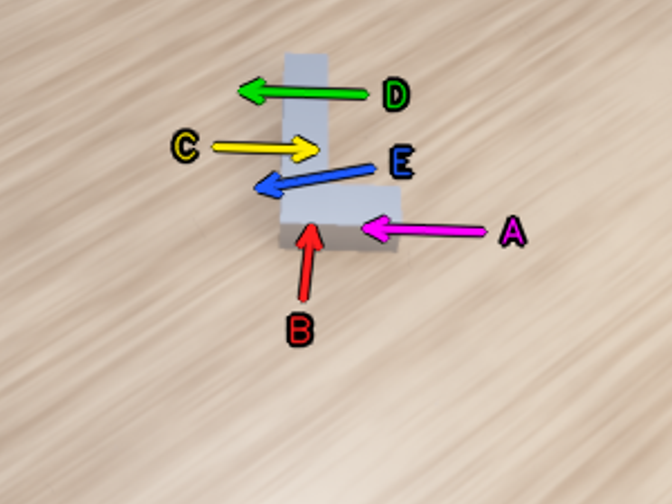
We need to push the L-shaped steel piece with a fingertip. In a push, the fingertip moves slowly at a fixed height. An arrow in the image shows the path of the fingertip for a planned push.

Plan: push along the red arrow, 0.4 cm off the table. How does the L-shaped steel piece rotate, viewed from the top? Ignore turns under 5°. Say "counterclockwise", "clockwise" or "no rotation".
no rotation
